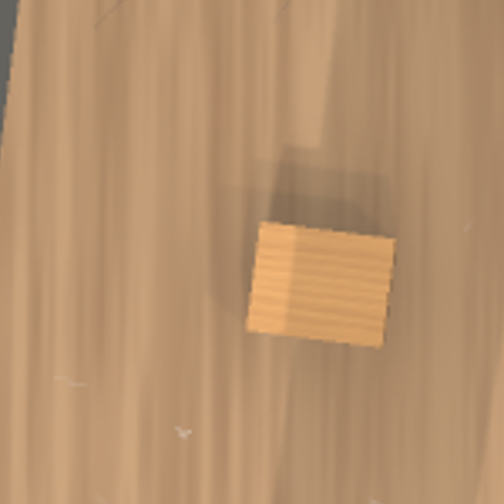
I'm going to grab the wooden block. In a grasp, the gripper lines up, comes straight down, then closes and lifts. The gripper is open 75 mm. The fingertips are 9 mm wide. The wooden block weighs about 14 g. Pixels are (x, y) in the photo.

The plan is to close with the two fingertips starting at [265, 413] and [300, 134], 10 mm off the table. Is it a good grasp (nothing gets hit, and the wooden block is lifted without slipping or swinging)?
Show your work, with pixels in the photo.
Way in: clear.
The fingers overlap it by 12 mm from their tips.
Width at the pads: 28 mm
Once gripped, the pads press on it head-on.
Weight: about 14 g
Center of mass: [322, 285], 11 mm horizontally from the middle of where it's gripped
The pads can hold that.
Answer: Yes
